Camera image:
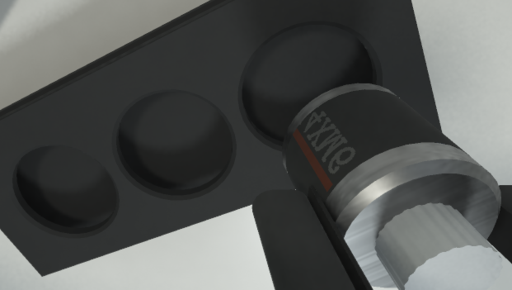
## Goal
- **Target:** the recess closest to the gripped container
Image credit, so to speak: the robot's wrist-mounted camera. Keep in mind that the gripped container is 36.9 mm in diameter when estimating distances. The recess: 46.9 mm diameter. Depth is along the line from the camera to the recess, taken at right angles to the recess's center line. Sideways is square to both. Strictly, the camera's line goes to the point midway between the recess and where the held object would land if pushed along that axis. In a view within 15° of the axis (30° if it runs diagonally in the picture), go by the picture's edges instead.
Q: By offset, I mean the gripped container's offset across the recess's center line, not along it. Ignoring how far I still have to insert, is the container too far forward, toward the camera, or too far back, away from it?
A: It's too far back.

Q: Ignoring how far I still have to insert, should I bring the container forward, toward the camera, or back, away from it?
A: I should bring it forward.

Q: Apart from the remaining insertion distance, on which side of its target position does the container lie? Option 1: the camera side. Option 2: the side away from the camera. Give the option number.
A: 2

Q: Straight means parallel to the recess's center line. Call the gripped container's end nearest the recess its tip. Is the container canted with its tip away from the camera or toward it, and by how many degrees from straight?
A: Tip toward the camera, 8°

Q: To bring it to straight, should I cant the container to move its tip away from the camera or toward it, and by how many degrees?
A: Tip away from the camera, 8°

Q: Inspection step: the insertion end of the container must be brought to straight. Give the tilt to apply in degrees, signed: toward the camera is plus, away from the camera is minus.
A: -8°

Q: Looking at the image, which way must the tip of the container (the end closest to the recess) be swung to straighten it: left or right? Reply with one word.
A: right

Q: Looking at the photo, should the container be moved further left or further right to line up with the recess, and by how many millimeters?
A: Further left, 3 mm

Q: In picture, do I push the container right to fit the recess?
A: No
